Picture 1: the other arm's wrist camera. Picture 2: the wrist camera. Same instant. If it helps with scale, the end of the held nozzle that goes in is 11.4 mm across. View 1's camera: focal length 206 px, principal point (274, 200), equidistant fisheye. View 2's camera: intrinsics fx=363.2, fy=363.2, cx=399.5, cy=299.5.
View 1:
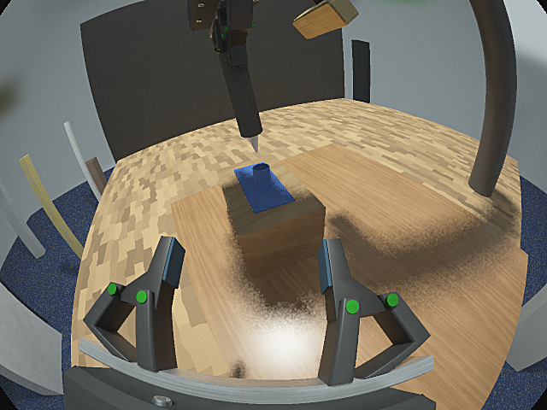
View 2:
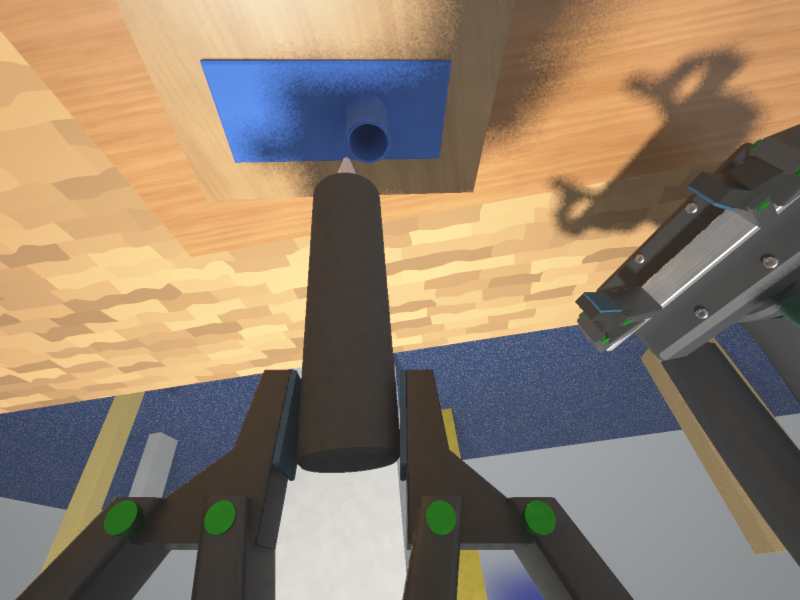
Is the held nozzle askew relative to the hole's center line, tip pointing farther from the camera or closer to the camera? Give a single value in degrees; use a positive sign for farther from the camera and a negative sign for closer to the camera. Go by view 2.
-6
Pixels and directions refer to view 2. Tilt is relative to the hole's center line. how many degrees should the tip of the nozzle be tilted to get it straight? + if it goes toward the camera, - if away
-6°
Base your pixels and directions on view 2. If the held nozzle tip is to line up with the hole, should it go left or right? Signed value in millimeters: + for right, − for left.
7.9
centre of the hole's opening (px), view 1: (260, 167)
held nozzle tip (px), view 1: (256, 152)
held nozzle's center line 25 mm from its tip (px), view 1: (250, 127)
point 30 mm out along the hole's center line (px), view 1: (256, 136)
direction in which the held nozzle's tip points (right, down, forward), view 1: [0.20, 0.77, 0.61]
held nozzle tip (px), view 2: (346, 160)
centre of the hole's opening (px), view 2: (368, 143)
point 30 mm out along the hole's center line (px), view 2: (372, 191)
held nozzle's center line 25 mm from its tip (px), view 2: (347, 212)
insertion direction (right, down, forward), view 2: [-0.09, -0.77, 0.63]
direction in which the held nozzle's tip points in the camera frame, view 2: [-0.09, -0.83, 0.55]
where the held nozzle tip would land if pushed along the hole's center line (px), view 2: (346, 142)
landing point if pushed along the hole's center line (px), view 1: (258, 163)
